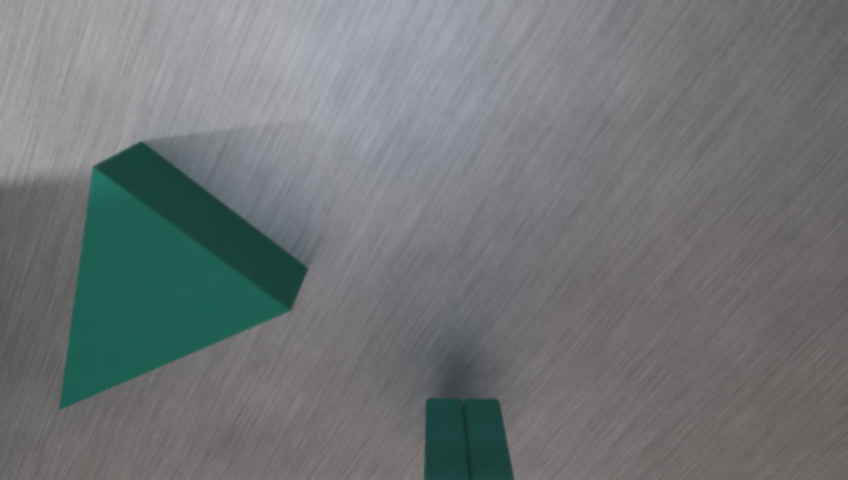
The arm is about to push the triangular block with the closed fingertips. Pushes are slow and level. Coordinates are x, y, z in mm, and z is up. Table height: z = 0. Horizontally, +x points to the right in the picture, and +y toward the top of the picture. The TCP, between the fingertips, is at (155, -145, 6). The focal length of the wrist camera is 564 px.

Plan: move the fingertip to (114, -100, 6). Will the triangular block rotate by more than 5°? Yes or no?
Yes
